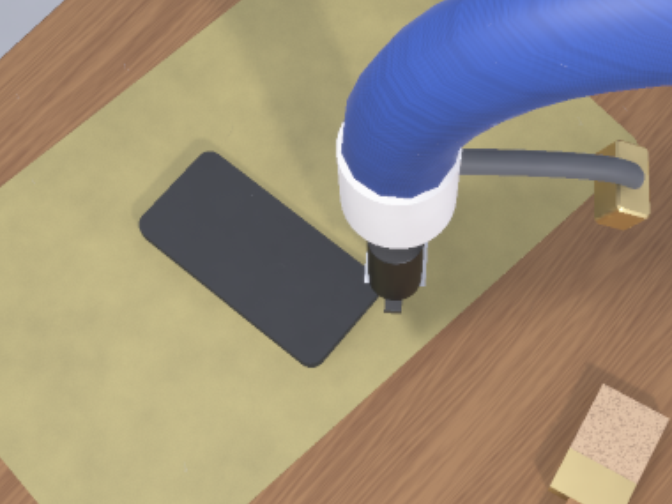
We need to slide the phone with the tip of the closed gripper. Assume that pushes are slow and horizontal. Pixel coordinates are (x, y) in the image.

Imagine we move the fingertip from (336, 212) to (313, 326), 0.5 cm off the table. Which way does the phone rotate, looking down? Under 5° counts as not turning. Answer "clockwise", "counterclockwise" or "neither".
clockwise
